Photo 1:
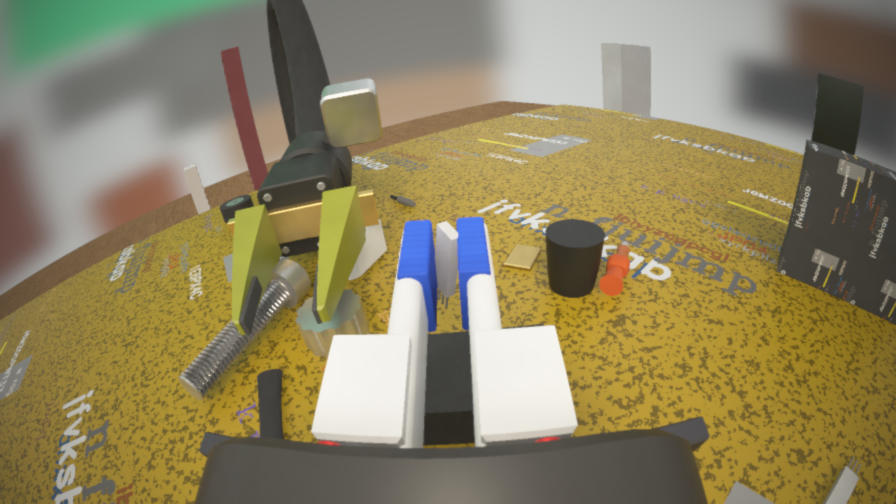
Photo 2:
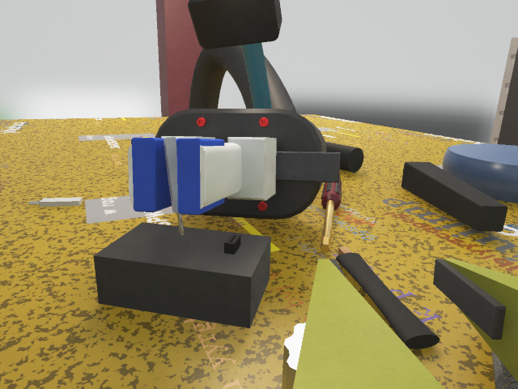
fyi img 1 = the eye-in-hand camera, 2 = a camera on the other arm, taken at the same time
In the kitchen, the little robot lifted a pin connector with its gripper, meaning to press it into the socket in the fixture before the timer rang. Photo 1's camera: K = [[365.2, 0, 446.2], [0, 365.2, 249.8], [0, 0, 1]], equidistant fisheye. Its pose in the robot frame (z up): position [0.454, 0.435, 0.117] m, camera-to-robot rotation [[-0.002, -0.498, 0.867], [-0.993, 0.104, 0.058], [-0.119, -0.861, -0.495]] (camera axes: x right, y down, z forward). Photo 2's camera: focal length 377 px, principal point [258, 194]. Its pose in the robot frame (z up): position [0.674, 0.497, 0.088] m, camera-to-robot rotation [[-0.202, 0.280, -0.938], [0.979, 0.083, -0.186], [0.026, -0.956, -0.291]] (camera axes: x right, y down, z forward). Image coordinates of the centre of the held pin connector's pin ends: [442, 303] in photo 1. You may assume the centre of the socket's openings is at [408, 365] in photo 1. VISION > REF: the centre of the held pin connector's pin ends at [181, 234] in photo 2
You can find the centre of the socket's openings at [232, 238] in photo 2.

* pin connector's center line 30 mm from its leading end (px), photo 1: [448, 239]
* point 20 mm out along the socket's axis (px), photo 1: [396, 321]
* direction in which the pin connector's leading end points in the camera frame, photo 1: [-0.07, 0.76, 0.65]
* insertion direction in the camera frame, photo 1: [0.12, 0.86, 0.50]
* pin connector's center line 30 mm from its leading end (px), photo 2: [170, 148]
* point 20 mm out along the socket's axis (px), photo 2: [232, 191]
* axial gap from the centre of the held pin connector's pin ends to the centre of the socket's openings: 9 mm
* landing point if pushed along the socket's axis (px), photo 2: [182, 257]
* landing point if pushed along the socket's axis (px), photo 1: [445, 322]
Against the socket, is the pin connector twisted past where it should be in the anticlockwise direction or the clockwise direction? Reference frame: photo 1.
anticlockwise
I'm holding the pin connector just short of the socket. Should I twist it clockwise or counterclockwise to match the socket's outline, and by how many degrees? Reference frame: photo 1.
Clockwise, 32 degrees.
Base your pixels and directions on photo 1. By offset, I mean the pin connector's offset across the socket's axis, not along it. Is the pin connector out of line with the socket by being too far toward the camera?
No
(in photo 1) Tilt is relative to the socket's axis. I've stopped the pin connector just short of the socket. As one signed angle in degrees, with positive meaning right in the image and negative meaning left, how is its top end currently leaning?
8°
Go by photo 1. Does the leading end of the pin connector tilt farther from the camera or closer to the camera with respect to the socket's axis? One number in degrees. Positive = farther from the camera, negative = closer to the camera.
12
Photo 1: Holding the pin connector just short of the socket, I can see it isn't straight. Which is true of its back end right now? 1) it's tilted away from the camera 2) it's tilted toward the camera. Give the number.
2
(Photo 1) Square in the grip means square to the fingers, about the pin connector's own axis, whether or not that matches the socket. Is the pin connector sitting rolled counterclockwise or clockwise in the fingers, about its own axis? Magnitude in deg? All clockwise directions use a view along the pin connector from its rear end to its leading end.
counterclockwise, 31 deg
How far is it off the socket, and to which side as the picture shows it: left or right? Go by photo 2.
19 mm to the left
